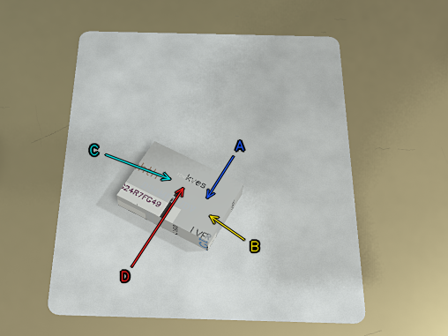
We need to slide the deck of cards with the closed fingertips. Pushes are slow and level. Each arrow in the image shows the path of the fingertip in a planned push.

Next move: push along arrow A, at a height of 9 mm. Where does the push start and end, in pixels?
From (233, 156) to (207, 197)

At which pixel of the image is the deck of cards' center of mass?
(180, 194)

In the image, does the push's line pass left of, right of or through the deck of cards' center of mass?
Right of it

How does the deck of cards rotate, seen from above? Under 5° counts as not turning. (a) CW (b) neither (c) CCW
a
